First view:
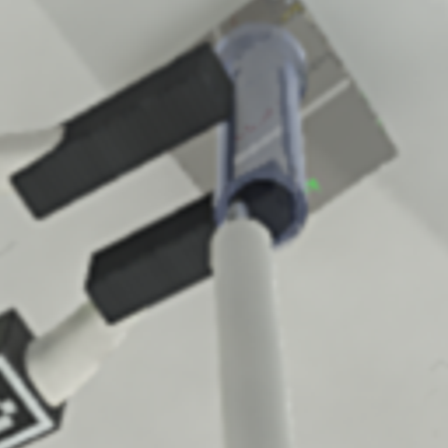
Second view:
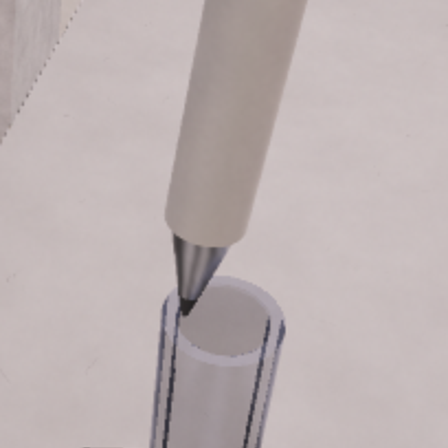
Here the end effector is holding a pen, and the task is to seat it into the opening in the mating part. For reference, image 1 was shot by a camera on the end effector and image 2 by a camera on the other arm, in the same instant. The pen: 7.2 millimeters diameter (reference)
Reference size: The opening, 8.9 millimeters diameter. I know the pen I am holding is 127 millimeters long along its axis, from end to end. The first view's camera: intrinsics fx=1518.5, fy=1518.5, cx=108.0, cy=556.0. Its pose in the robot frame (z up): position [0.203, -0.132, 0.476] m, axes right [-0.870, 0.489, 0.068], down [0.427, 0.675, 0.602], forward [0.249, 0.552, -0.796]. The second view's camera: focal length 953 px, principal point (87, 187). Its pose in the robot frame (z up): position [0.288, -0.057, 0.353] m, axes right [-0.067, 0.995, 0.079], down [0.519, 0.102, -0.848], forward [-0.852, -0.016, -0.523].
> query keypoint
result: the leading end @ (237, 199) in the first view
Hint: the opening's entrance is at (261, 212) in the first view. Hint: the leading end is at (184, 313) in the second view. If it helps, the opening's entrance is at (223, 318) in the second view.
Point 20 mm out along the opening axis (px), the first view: (263, 285)
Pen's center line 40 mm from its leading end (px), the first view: (252, 382)
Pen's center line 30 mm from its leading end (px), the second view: (249, 26)
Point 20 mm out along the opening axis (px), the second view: (248, 148)
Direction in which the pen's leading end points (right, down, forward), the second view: [-0.10, 0.78, 0.62]
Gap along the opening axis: 0.19 cm
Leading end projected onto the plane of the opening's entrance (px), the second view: (182, 328)
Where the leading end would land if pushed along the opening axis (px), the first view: (237, 192)
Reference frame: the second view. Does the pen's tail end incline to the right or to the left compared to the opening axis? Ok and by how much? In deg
Right, 4°
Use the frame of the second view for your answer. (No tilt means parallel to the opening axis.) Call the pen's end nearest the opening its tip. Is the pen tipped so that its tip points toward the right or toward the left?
Its tip points toward the left.
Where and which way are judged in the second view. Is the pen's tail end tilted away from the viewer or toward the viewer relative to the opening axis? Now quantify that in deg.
Away, 1°
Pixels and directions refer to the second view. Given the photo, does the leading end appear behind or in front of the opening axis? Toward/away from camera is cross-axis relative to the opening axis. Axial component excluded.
In front
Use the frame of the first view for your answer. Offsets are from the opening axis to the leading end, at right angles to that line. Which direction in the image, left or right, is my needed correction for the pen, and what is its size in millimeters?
Right, 3.1 mm
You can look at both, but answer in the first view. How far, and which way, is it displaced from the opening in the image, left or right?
3.1 mm left
